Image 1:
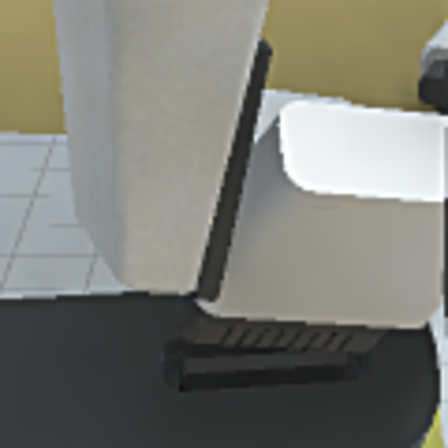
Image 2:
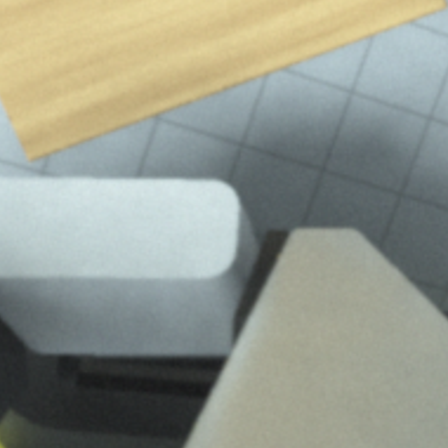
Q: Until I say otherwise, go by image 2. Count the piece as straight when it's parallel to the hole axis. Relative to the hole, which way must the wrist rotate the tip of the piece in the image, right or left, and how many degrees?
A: Left, 15 degrees
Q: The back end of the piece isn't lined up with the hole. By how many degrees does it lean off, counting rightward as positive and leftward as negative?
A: -15°
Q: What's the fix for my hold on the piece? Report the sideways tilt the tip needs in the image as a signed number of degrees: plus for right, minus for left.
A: -15°
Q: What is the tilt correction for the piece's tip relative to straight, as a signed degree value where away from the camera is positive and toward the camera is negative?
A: -9°
